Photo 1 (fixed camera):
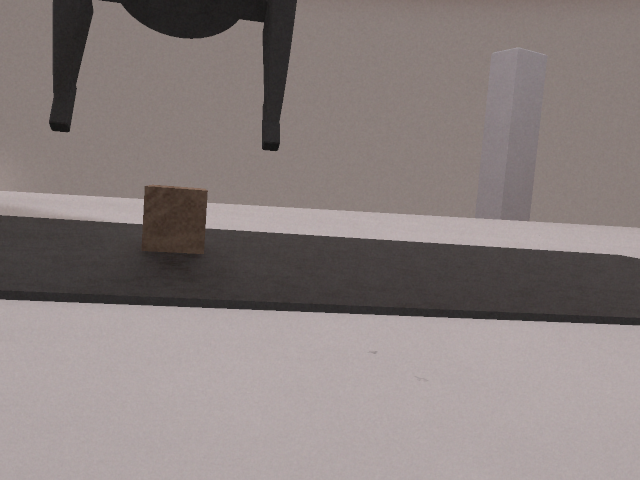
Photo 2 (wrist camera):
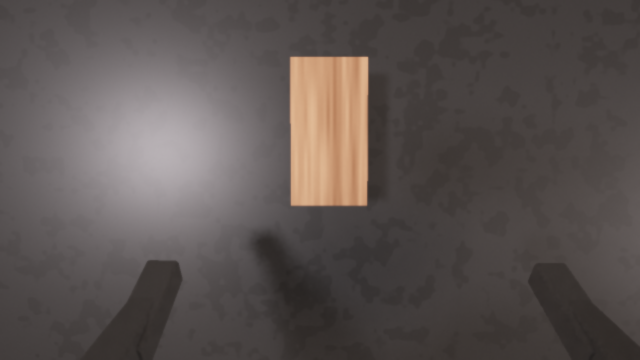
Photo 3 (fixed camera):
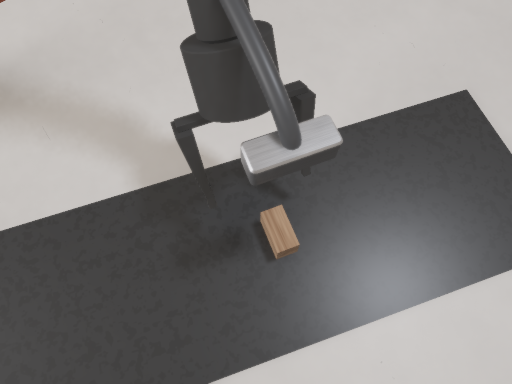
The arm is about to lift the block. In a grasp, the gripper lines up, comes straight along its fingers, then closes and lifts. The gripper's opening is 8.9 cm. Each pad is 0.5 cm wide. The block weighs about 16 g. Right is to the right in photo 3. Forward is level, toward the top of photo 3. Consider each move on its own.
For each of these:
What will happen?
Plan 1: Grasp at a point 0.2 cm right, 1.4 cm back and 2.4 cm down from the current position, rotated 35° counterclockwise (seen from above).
It slips out of the fingers as they lift.
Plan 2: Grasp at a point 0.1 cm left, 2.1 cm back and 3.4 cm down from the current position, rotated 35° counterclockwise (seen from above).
It slips out as the fingers close.
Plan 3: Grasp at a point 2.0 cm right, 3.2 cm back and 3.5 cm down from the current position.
It's held firmly, and lifts cleanly.
